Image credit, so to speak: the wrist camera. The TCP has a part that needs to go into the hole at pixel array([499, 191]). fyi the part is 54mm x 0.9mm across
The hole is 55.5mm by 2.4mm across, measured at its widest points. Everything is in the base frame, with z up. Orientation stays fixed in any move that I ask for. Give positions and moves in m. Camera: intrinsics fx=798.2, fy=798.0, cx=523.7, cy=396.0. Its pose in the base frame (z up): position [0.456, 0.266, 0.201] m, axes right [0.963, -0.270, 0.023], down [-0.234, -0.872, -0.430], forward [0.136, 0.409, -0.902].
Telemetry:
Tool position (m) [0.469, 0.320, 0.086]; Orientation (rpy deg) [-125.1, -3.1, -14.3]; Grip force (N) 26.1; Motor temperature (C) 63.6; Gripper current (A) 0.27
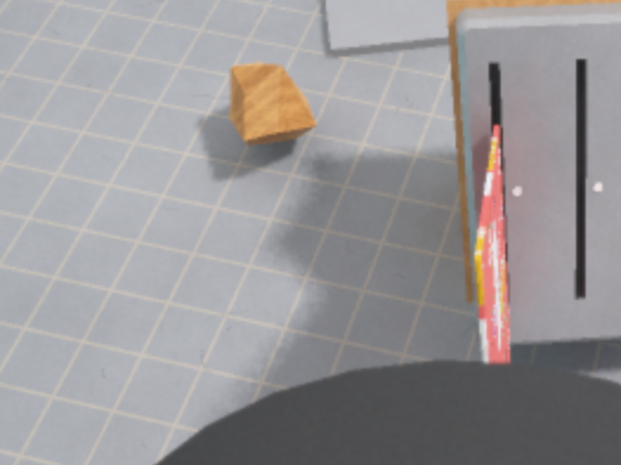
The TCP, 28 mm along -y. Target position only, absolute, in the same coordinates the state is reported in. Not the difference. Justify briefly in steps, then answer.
Now at [0.469, 0.320, 0.086]
Move by [0.000, -0.028, 0.000]
x: 0.469 + 0.000 = 0.469
y: 0.320 - 0.028 = 0.292
z: 0.086 + 0.000 = 0.086
Answer: [0.469, 0.292, 0.086]

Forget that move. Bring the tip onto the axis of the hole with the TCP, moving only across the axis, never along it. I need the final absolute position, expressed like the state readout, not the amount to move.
[0.470, 0.327, 0.096]

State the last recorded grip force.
26.1 N
